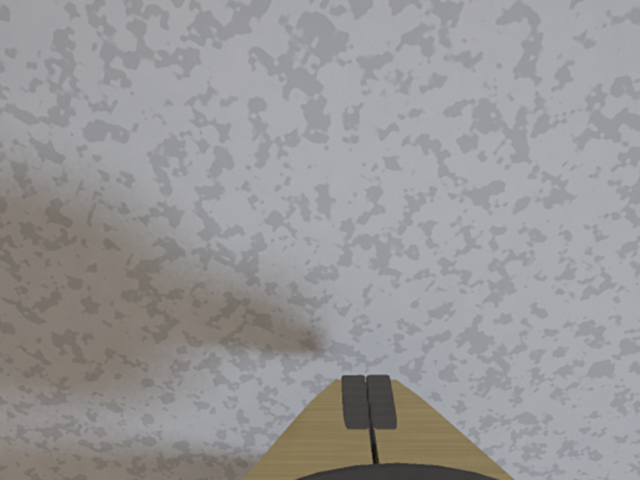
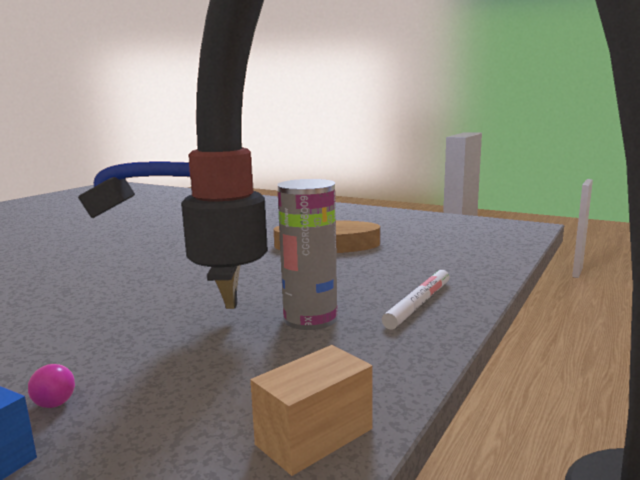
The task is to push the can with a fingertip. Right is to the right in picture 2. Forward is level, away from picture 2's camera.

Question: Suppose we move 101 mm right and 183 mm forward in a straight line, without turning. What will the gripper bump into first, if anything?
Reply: Nothing
